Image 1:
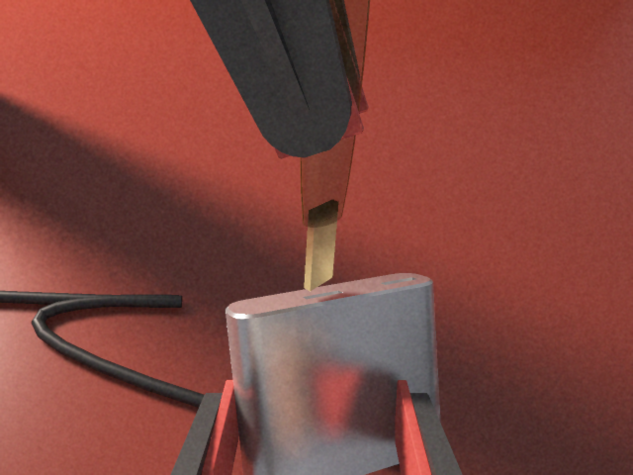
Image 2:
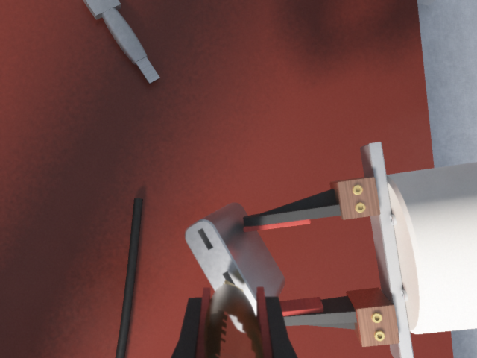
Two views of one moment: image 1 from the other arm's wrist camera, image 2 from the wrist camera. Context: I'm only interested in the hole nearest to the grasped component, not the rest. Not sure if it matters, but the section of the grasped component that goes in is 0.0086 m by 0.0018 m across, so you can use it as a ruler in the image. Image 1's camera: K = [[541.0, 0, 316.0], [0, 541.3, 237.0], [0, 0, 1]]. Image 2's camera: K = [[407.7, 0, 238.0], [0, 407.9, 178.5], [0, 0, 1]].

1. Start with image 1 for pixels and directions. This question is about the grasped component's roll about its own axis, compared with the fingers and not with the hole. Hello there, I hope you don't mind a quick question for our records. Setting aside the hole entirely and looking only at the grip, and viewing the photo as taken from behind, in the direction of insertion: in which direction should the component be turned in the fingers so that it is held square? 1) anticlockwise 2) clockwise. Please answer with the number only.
1
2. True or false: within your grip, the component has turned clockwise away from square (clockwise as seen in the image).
True
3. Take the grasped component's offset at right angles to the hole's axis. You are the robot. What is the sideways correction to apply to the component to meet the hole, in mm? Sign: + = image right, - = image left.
+1 mm
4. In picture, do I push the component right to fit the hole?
Yes
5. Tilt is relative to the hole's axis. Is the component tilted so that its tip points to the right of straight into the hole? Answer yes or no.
no
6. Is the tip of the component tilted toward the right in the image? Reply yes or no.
no
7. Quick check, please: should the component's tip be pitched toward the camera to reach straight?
Yes
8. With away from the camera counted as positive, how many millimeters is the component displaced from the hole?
-2 mm
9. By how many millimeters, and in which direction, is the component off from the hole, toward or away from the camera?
2 mm toward the camera
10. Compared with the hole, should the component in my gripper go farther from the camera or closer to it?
It should go farther from the camera.
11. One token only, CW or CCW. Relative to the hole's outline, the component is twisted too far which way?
CCW
